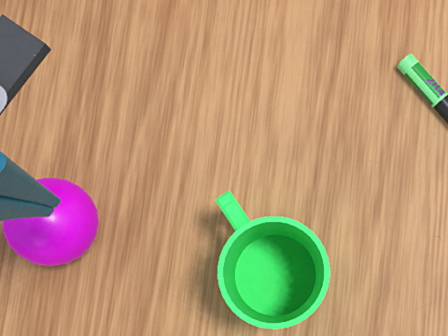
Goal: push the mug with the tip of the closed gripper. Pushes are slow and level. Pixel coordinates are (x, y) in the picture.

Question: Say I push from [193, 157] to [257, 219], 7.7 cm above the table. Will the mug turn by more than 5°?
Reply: Yes
